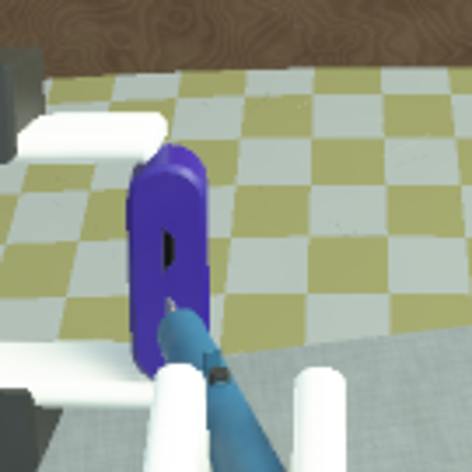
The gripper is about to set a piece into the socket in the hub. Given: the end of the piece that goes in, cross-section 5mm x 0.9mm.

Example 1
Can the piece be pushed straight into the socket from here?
No. Tilt the piece's back end 11° left, pivoting on its tip. Shift the piece 0.1 cm left and 0.3 cm closer to the camera. Then slide it straight in.

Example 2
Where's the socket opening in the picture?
(168, 250)

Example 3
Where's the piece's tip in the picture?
(168, 308)

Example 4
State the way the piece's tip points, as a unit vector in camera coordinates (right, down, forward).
[-0.21, -0.46, 0.86]

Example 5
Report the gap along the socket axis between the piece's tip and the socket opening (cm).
1.7

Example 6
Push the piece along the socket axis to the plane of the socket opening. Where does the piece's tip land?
(170, 270)

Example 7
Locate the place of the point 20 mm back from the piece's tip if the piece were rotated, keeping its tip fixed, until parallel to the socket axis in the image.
(164, 363)
